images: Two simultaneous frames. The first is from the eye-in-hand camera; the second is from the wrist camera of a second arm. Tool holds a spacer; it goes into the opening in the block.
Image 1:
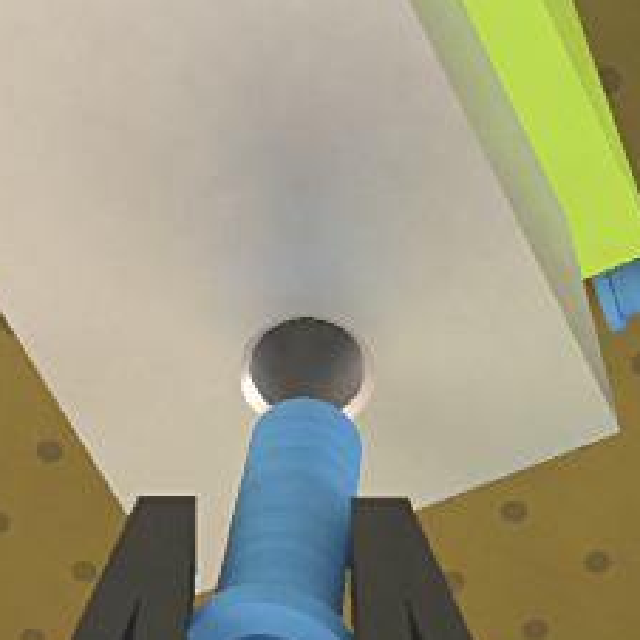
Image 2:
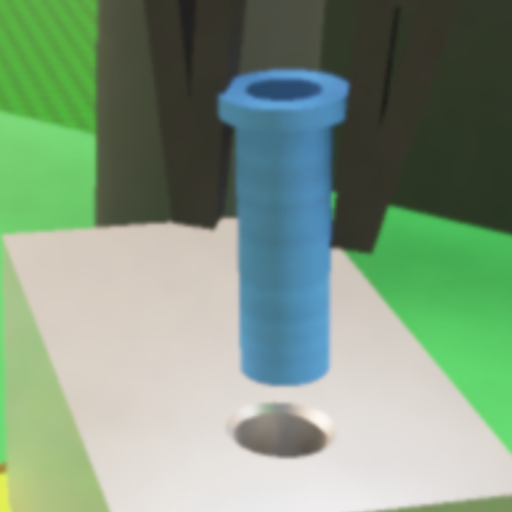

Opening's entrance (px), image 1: (307, 373)
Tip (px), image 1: (306, 447)
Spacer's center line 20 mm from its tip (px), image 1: (278, 605)
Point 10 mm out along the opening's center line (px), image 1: (304, 441)
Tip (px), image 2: (284, 366)
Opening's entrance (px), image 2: (280, 429)
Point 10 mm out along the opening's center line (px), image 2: (287, 340)
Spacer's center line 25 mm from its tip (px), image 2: (283, 117)
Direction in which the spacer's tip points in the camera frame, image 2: [0.04, 0.89, 0.46]
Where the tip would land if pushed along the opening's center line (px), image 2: (279, 438)
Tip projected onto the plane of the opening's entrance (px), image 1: (308, 392)
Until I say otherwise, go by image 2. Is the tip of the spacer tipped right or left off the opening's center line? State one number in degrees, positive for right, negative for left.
4
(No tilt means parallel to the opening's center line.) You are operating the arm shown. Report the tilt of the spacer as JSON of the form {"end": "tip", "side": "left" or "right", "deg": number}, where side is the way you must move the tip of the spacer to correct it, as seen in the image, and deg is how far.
{"end": "tip", "side": "left", "deg": 4}
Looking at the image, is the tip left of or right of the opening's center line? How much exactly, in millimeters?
Left, 0.1 mm
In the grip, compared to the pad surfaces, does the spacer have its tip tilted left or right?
Right
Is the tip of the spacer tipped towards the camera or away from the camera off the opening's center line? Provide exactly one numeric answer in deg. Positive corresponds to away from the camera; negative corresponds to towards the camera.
-1
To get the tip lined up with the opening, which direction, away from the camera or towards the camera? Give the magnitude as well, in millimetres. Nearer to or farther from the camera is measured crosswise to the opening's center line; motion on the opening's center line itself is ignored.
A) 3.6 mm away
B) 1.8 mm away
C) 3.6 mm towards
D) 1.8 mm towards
B
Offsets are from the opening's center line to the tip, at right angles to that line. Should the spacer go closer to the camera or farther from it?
Farther
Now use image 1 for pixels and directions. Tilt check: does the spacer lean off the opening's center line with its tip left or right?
Right
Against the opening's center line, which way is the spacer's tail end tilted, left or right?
Left
